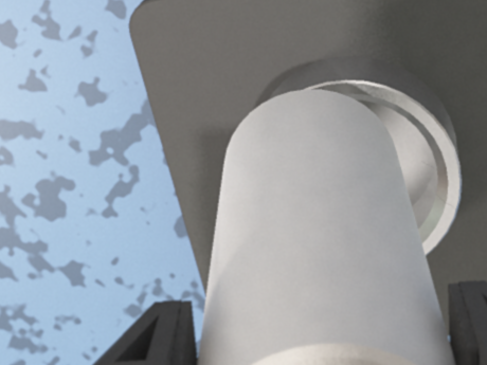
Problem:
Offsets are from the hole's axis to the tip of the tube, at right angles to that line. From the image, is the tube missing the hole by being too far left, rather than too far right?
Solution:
Yes

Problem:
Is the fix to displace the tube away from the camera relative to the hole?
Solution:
Yes

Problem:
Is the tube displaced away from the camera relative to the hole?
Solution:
No

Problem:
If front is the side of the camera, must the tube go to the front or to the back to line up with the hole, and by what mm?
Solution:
To the back, 6 mm.

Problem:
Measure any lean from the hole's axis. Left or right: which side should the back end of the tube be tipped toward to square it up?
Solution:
Left
